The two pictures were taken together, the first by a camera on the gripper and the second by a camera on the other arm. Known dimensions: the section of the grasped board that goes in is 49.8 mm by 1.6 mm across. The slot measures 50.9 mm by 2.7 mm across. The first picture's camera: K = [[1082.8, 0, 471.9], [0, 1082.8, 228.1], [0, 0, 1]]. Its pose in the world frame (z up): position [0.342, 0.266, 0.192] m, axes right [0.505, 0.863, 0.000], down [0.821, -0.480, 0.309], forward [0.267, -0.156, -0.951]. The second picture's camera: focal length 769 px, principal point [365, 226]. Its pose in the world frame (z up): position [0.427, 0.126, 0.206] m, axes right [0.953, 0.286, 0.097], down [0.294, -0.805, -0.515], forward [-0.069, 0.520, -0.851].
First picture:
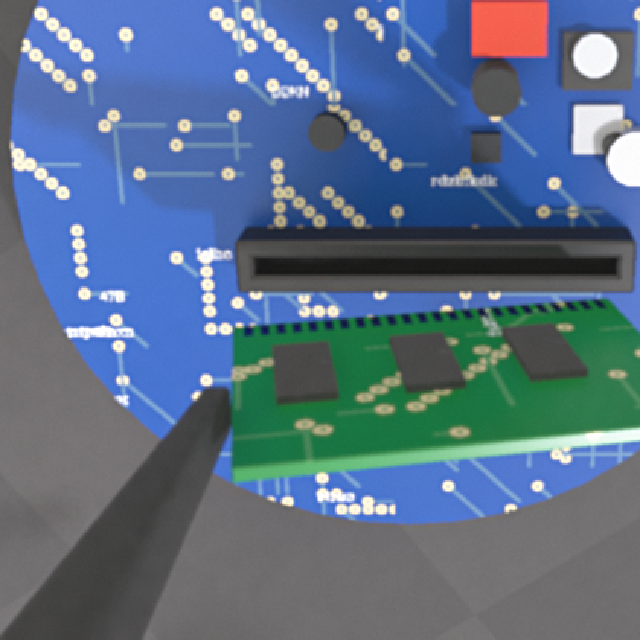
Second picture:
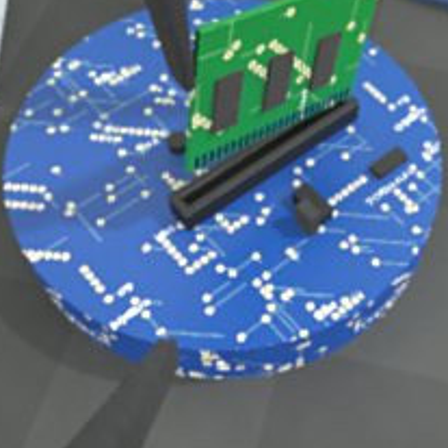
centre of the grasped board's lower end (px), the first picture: [426, 316]
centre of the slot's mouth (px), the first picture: [435, 267]
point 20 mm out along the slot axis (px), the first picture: [430, 324]
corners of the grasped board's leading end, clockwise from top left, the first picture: [236, 325], [603, 297], [602, 308], [237, 337]
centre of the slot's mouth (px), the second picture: [268, 146]
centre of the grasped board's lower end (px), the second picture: [273, 130]
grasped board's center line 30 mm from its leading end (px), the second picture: [293, 25]
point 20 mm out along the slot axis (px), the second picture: [267, 93]
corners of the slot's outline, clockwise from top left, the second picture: [181, 196], [340, 94], [347, 100], [188, 204]
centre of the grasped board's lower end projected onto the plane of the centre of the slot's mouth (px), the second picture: [273, 156]
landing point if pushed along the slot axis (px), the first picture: [429, 288]

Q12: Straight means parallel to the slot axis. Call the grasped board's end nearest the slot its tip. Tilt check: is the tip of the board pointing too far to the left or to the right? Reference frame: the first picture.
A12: left

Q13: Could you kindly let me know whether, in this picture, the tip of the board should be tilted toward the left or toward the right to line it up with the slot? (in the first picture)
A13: The tip should be tilted toward the right.

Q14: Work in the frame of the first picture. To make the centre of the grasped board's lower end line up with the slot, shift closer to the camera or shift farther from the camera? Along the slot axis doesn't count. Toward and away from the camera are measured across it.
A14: closer

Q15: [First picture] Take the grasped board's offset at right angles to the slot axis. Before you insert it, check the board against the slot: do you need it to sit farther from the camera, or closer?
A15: Closer

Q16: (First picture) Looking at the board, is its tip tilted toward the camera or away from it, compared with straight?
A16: away

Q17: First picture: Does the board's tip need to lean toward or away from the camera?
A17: It needs to lean toward the camera.
